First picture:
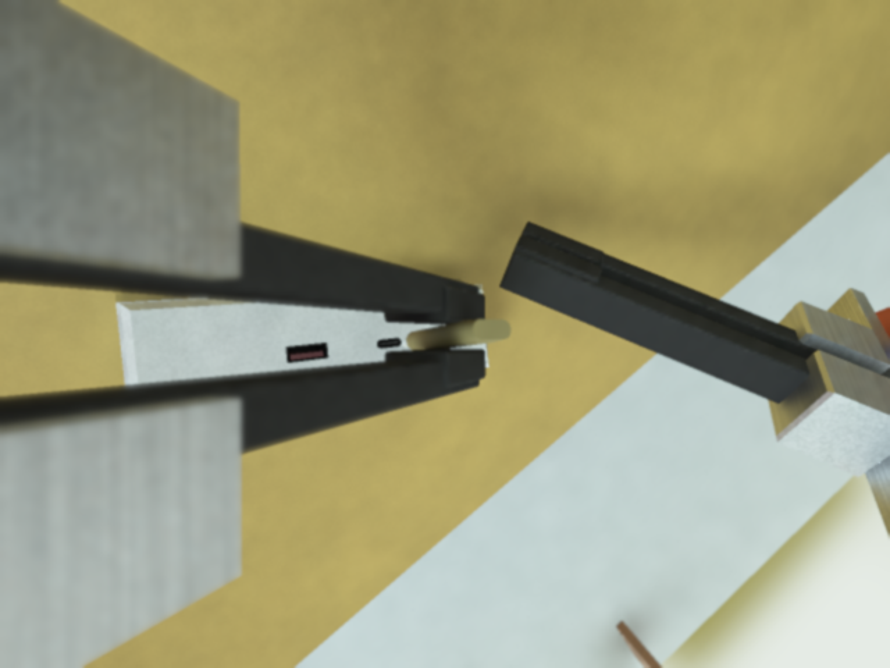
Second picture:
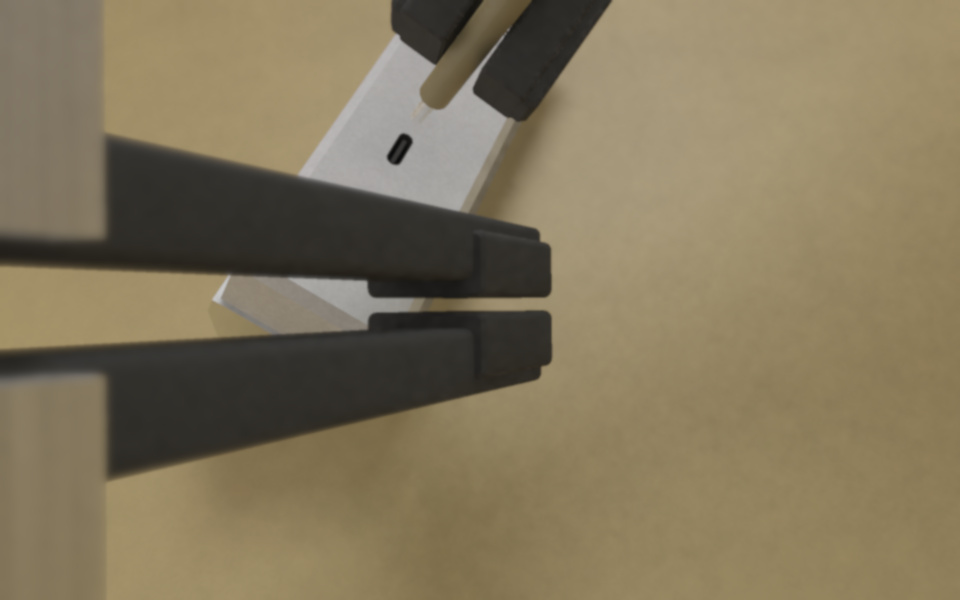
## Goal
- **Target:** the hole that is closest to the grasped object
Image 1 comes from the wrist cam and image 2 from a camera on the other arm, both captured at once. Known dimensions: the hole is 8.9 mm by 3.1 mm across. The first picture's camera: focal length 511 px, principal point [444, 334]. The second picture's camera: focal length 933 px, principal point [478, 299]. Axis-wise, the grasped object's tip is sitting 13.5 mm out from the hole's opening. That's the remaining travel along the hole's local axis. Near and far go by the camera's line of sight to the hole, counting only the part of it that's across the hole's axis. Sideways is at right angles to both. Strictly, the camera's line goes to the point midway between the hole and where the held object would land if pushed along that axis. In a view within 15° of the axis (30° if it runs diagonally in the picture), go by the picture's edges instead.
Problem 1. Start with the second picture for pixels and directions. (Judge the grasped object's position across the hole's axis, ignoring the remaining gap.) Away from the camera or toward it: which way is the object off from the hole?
toward
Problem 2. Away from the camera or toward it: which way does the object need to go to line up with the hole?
away
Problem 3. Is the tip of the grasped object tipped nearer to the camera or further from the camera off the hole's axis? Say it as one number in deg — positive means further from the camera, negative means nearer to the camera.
0
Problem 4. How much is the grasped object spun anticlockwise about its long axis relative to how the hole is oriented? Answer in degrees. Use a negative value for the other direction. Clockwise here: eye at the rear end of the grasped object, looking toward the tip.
-5
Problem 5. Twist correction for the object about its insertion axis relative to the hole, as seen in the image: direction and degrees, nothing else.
counterclockwise 5°
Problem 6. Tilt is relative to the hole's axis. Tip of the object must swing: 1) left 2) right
2
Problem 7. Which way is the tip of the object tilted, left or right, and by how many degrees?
Left, 5 degrees
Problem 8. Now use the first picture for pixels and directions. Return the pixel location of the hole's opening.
[389, 343]
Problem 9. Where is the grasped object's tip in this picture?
[413, 342]
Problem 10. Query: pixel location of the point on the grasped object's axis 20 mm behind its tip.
[449, 336]
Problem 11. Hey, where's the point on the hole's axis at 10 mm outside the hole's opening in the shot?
[403, 343]
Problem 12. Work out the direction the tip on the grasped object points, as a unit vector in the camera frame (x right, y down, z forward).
[-0.52, 0.09, 0.85]
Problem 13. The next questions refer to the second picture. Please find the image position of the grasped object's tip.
[423, 109]
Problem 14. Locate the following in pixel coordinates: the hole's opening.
[400, 149]
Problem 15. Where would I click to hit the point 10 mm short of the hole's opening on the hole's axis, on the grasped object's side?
[419, 116]
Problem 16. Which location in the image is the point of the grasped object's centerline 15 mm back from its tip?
[464, 57]
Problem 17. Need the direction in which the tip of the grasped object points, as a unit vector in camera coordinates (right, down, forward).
[-0.49, 0.42, 0.77]
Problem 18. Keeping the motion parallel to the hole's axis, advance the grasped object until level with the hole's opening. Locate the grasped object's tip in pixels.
[397, 154]
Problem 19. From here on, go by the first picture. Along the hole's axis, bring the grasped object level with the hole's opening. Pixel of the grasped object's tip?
[394, 342]
